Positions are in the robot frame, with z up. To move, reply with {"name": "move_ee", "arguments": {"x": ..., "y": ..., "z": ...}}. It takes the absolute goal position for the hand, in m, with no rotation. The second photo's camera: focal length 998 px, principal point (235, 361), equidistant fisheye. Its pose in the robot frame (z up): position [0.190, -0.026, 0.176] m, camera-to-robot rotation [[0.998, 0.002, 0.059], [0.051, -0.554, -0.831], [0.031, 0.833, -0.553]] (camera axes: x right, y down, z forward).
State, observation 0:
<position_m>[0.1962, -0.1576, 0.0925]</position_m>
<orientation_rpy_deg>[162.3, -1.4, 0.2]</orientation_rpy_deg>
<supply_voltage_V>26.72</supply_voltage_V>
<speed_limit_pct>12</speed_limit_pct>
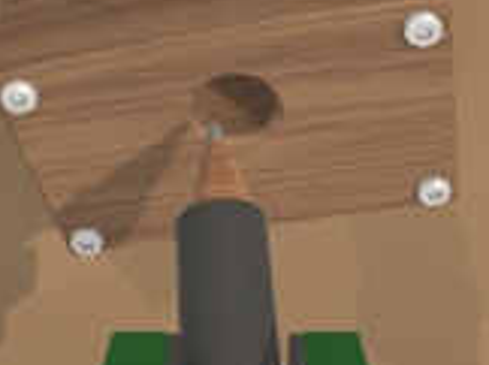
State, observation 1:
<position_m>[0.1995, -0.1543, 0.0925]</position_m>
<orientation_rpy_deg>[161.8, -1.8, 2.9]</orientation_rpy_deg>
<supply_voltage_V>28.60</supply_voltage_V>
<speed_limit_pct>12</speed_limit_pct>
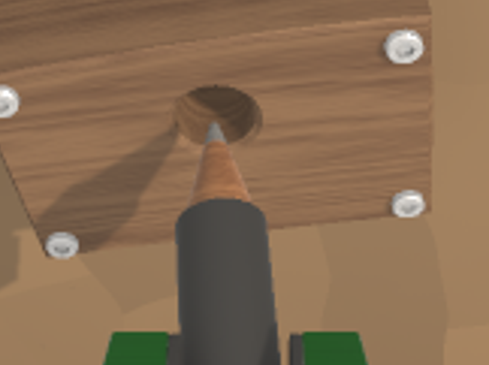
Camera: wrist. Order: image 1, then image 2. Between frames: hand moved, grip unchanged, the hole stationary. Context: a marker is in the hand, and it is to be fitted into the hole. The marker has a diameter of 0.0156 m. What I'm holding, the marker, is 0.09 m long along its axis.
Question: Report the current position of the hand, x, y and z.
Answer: [0.1995, -0.1543, 0.0925]
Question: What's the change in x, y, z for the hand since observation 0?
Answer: [0.0033, 0.0033, 0.0000]
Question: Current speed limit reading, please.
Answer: 12%
